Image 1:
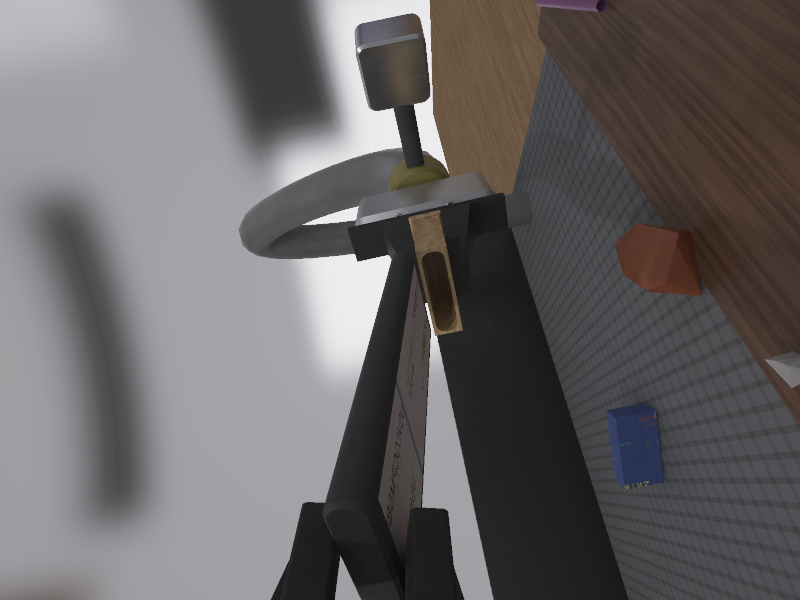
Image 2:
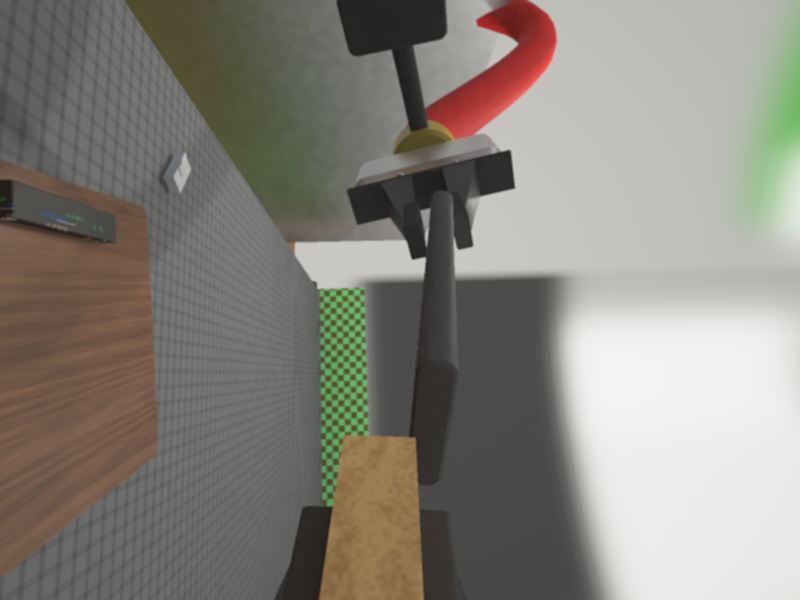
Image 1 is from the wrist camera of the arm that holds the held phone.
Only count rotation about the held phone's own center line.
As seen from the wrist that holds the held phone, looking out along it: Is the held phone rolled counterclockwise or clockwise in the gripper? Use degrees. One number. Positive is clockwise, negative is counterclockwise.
-17
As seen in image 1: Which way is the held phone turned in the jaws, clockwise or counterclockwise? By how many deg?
Counterclockwise, 17°
